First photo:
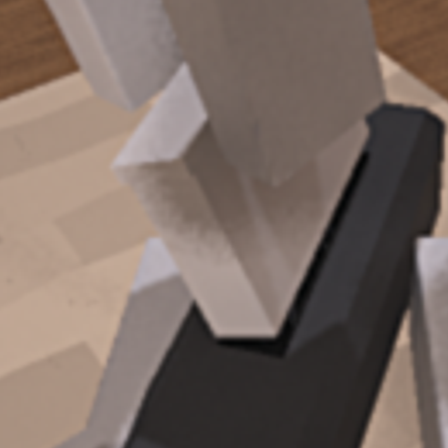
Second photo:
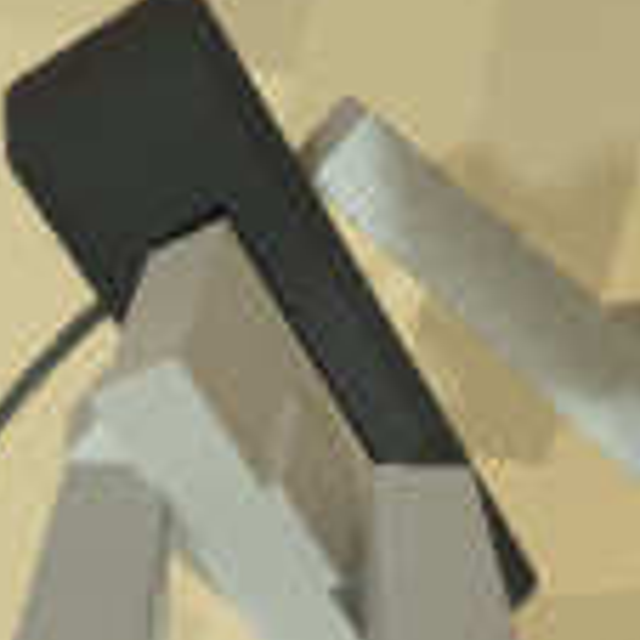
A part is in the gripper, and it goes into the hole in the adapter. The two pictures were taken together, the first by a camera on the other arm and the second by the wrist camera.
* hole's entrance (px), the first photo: [300, 240]
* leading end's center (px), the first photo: [300, 228]
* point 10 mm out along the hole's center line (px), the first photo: [295, 167]
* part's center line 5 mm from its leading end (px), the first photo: [283, 191]
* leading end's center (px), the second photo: [288, 396]
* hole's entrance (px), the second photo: [284, 387]
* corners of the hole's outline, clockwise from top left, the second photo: [144, 249], [220, 202], [409, 510], [341, 549]
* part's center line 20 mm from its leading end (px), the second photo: [256, 546]
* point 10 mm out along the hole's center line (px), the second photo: [305, 439]
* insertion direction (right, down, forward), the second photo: [-0.16, -0.51, 0.85]
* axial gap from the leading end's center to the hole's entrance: 1.8 mm
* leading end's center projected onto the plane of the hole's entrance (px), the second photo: [285, 387]
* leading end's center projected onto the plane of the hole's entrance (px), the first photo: [301, 240]
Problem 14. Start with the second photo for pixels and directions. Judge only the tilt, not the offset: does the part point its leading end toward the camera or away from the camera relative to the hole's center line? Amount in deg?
toward, 3 deg
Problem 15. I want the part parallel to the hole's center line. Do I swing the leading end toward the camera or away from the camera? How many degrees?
away, 3 deg
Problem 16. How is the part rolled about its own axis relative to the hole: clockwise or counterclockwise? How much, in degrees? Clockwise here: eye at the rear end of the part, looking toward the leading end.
clockwise, 1 deg
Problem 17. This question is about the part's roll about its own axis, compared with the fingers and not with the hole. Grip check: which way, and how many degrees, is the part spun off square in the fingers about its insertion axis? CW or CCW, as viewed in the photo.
CCW 30°
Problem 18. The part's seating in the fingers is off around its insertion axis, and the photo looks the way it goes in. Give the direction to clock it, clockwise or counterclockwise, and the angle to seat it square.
clockwise, 30°
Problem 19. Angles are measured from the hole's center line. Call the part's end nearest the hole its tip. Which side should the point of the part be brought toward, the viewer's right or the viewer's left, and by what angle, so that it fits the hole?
The viewer's left, 18°
